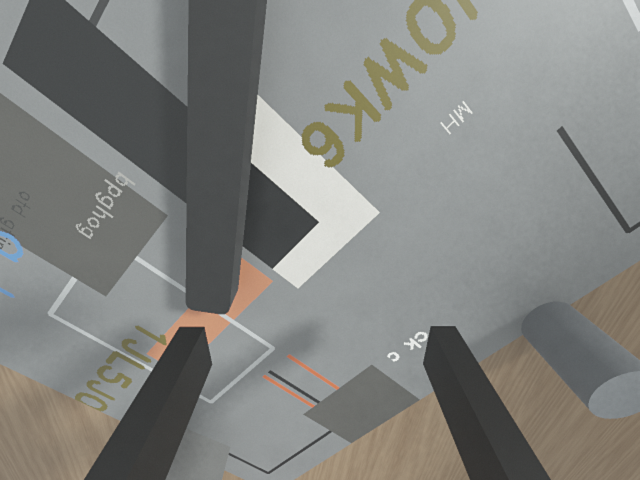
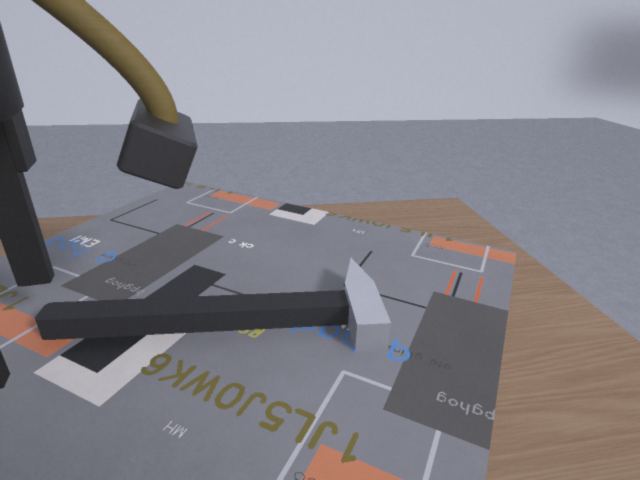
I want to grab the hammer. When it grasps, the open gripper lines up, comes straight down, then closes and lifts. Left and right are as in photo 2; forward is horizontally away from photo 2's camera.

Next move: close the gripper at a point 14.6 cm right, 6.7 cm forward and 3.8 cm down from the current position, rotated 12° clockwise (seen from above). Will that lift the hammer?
Yes
